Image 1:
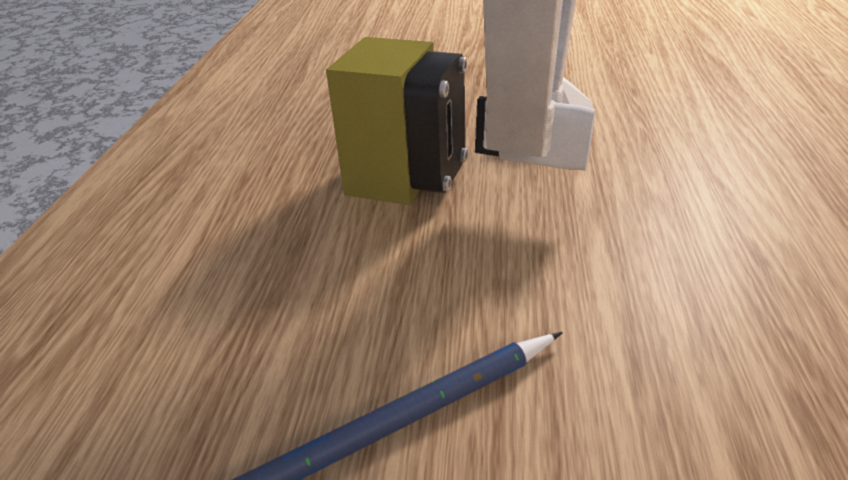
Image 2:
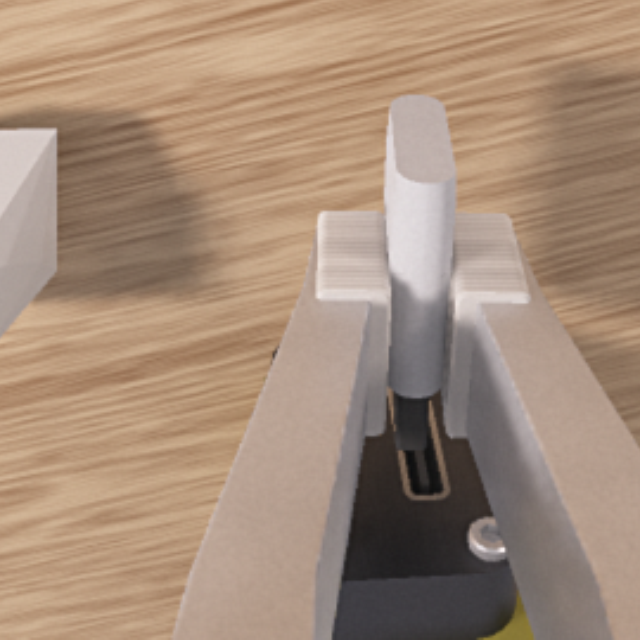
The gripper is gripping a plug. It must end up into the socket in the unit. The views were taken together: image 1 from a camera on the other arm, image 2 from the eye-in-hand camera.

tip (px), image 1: [477, 124]
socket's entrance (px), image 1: [449, 130]
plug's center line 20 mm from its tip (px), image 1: [522, 131]
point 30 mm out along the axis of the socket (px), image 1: [515, 138]
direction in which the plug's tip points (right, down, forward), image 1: [-0.94, -0.19, 0.29]
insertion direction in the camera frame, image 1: [-0.94, -0.16, 0.30]
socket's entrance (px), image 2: [416, 435]
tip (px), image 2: [406, 394]
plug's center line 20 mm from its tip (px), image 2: [412, 296]
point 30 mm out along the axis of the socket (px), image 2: [423, 296]
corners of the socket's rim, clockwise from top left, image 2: [391, 383], [421, 381], [445, 494], [411, 496]
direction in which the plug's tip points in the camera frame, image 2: [-0.01, 0.90, 0.44]
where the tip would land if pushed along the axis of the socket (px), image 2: [404, 448]
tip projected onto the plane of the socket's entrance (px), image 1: [450, 122]
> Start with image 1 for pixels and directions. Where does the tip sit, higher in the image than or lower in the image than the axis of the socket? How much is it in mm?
3.7 mm higher
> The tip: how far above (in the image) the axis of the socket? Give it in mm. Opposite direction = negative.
+3.7
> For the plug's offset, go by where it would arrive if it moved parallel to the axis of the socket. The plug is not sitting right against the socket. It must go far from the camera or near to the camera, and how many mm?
Near to the camera, by 0.9 mm.
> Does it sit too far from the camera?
Yes.
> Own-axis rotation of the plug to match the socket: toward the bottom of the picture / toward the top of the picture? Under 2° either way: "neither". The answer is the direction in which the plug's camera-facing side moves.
down
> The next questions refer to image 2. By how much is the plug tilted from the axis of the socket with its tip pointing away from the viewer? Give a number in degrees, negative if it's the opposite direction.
-1.3
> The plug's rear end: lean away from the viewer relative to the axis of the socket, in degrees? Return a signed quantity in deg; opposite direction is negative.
+1.3
